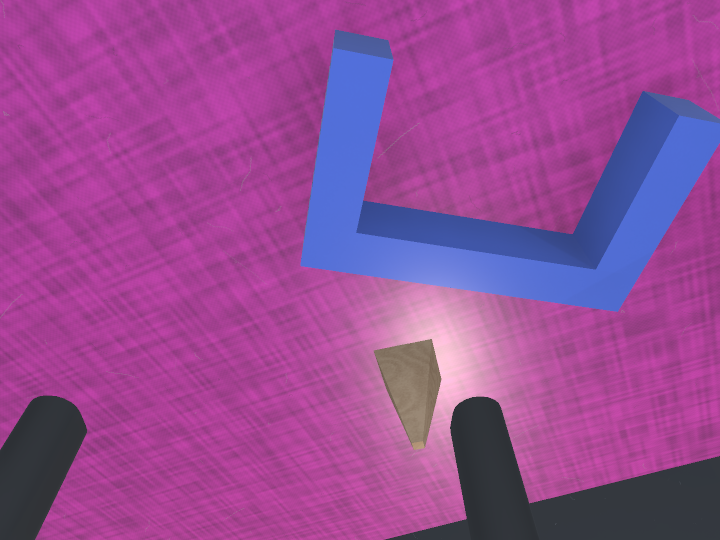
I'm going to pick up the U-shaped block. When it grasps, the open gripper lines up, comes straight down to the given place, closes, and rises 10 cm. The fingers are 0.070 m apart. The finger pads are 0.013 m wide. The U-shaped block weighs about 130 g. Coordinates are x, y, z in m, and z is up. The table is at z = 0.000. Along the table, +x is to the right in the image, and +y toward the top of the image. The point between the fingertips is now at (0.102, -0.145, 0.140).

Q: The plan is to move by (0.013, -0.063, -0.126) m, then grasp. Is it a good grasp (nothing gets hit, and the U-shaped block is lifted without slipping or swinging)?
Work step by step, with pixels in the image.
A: Open fingertips: (267, 285) and (422, 286)
Their height above the table: 0.014 m
Way in: clear.
Between the pads: nothing. They close 0.005 m to the side of it.
Answer: No

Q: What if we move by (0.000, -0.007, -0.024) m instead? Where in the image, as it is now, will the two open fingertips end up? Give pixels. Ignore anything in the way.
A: (133, 356) and (432, 357)

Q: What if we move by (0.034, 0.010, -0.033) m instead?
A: (279, 272) and (579, 274)

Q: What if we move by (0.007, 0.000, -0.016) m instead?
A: (147, 357) and (471, 358)

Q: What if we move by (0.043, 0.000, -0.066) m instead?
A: (325, 235) and (563, 237)

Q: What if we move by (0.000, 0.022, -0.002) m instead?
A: (50, 322) and (461, 325)

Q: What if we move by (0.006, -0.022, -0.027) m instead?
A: (174, 388) and (448, 389)

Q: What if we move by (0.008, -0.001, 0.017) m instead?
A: (93, 503) and (514, 501)

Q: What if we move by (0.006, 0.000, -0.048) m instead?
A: (181, 271) and (446, 273)
